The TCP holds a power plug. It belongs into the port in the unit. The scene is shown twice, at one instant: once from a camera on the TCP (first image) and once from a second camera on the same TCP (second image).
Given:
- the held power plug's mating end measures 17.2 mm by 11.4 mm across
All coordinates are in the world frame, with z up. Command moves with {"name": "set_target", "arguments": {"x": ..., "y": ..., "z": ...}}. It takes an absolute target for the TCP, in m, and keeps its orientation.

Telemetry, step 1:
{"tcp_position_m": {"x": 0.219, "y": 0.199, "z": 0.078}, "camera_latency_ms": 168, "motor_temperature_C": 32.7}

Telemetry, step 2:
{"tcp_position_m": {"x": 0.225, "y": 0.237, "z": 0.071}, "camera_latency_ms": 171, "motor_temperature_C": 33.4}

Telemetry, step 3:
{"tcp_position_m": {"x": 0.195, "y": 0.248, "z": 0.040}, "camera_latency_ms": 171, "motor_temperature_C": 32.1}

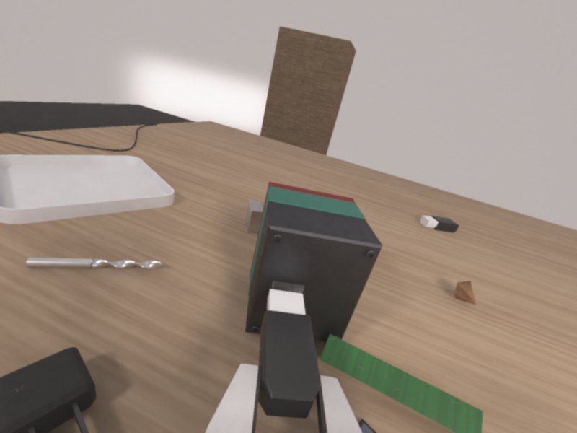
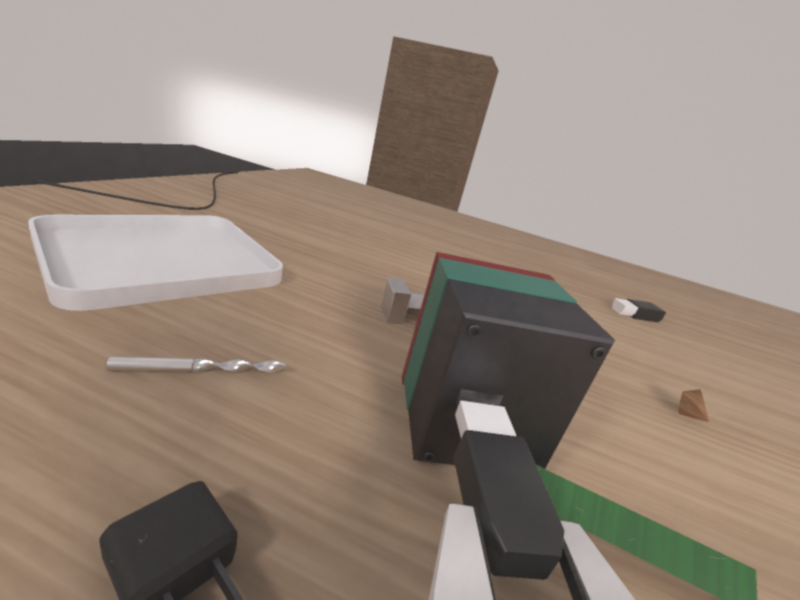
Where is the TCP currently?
{"x": 0.195, "y": 0.248, "z": 0.040}
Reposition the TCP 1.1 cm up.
{"name": "set_target", "arguments": {"x": 0.195, "y": 0.248, "z": 0.051}}
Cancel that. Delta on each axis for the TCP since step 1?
{"x": -0.024, "y": 0.049, "z": -0.038}
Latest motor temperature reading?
32.1 C
